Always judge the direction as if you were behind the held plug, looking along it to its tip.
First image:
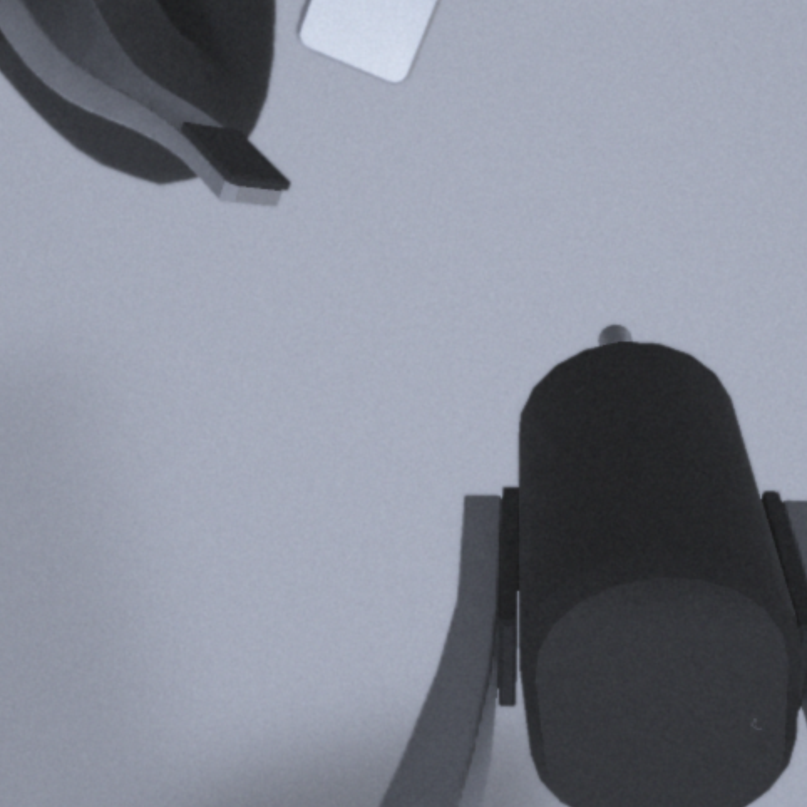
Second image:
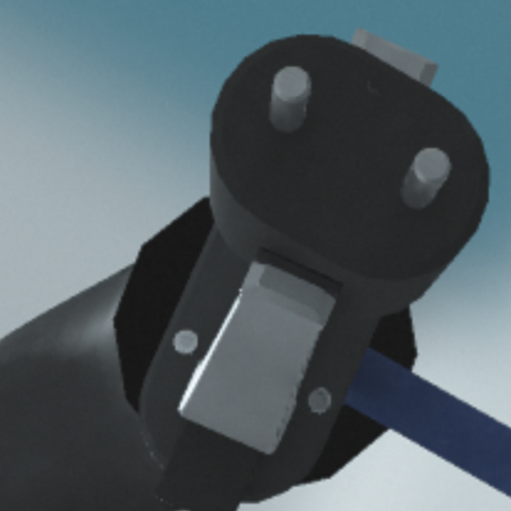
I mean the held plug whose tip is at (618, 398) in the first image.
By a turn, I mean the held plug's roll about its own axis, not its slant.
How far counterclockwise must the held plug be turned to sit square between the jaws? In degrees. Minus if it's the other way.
-6
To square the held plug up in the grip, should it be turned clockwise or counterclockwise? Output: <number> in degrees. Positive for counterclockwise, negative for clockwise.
-6
